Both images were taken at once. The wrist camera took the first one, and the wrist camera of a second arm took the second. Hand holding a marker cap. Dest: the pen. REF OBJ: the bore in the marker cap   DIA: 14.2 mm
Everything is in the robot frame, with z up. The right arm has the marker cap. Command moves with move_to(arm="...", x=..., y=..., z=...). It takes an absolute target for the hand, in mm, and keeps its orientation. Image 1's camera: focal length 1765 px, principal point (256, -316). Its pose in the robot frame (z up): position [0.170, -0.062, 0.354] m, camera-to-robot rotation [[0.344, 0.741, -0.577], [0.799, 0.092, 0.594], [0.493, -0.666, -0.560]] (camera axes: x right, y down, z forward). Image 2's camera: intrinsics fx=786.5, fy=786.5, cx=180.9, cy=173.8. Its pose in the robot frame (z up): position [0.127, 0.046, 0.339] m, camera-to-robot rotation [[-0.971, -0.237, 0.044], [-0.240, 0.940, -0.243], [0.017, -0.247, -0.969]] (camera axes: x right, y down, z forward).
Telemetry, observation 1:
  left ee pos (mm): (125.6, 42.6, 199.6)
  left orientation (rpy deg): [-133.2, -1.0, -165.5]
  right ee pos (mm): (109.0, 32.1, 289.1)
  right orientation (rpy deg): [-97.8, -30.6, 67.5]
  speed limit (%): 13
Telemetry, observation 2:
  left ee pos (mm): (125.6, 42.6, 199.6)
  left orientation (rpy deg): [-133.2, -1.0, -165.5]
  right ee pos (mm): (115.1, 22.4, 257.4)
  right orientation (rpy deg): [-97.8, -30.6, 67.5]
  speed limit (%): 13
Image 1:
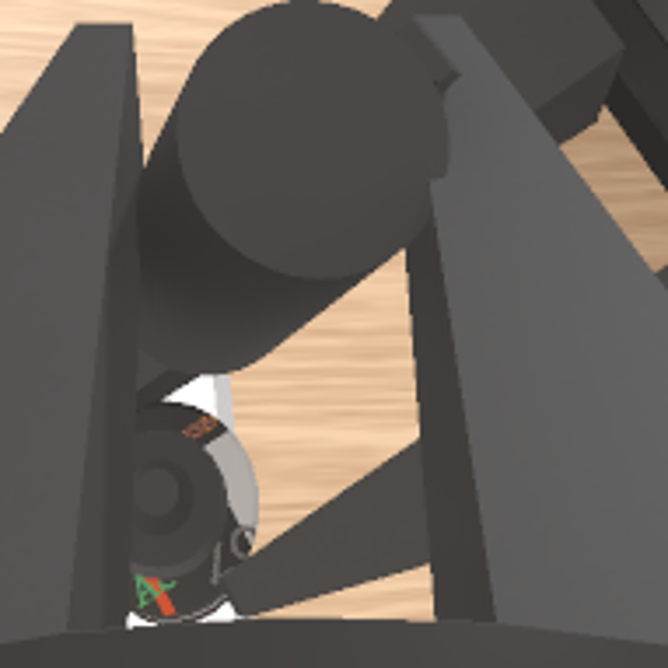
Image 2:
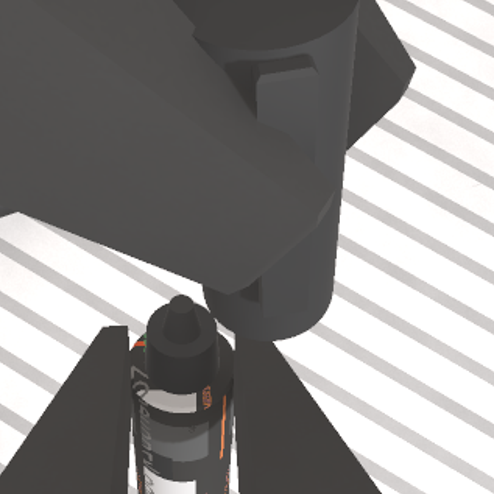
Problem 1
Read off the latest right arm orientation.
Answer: [-97.8, -30.6, 67.5]
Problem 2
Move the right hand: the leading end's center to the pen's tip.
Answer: move_to(arm="right", x=126.0, y=25.7, z=234.7)
